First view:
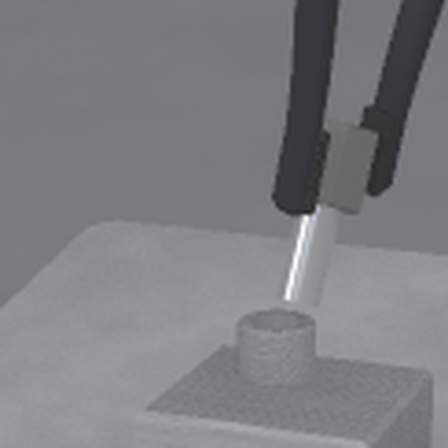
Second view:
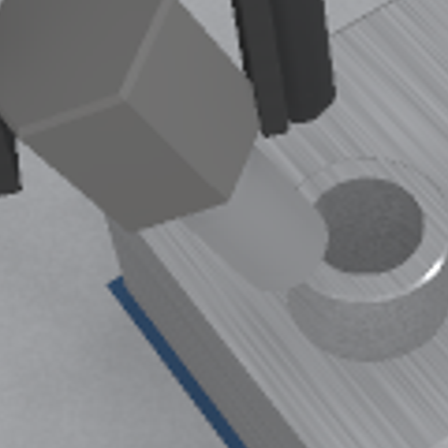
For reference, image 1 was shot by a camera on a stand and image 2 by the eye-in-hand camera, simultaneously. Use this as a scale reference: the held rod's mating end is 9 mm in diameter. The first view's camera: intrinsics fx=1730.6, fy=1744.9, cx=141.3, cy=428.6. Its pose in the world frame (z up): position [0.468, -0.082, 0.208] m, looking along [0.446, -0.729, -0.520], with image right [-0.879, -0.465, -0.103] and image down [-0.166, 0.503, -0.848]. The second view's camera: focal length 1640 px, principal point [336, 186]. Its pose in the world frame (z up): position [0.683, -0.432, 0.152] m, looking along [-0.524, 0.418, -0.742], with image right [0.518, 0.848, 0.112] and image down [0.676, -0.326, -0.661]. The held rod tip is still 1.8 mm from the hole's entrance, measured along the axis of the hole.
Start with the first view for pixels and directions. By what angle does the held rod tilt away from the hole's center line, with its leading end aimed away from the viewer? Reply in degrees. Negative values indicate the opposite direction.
-17

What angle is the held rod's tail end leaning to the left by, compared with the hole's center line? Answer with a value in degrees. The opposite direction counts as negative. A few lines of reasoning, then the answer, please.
Leading end at [298, 302]
30 mm back along its center line: [331, 161]
If it were straight, that would be at [299, 160]
The difference has a component of 32.3 px to the right
At about 4.87 px/mm, that's 32.3 / 4.87 = 6.6 mm
Its tail end leans asin(6.6 / 30) = 13° that way, so its leading end points to the left
So: -13

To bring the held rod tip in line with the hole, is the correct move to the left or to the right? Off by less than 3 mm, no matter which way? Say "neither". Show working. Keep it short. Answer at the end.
Leading end at [298, 302], hole at [276, 320]
Gap along the axis ≈ 1.8 mm
Pushed straight in, it lands at [297, 310]
Its miss has a component of 21.1 px to the right
Scale that way ≈ 4.8 px/mm
Offset = 21.1 / 4.8 = 4.4 mm
So: Left

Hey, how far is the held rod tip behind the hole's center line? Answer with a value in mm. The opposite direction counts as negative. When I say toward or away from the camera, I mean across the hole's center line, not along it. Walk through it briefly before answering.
The first view: leading end at [298, 302], hole at [276, 320]
The second view: leading end at [282, 245], hole at [365, 225]
Let g be the gap along the axis, d the offset away from the first view's camera, and s the offset to the right in the first view
s ≈ 4.4 mm
In the first view it looks 3.8 mm out along the axis: 0.95 g + 0.3 d = 3.8
In the second view it looks -1.4 mm out along the axis: 0.56 g - 0.66 d + 0.5 s = -1.4
Solving: g = 1.8 mm, d = 7.0 mm
So: 7.0

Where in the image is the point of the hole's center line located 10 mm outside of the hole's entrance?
[277, 273]

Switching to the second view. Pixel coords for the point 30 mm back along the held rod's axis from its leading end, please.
[117, 82]

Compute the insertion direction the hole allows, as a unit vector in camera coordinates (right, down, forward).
[0.05, 0.57, 0.82]

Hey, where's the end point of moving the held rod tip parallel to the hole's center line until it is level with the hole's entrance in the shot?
[283, 256]
